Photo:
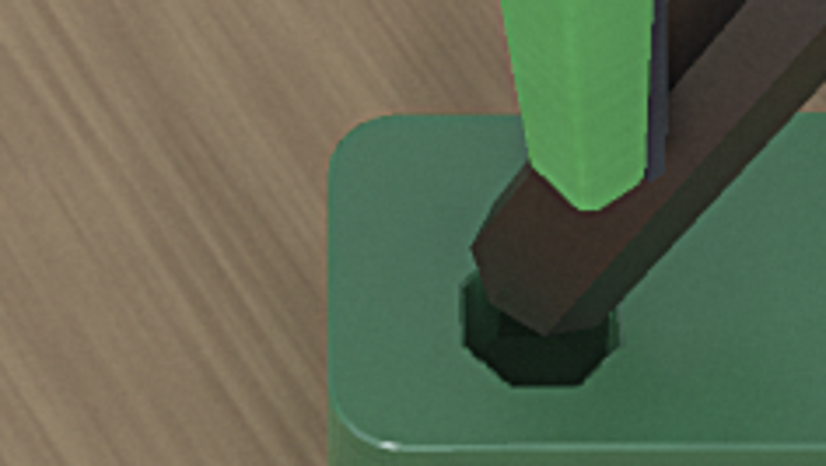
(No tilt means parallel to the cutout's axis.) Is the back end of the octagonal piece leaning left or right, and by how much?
Right, 18.0°
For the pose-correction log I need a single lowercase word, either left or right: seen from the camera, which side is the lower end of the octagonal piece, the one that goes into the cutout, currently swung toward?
left
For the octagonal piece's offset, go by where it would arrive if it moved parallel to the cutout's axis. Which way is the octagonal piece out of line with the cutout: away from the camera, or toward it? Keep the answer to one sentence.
It is out of line away from the camera.
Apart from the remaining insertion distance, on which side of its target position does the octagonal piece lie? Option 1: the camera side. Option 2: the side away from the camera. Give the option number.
2
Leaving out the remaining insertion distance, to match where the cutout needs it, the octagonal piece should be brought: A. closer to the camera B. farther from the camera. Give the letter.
A
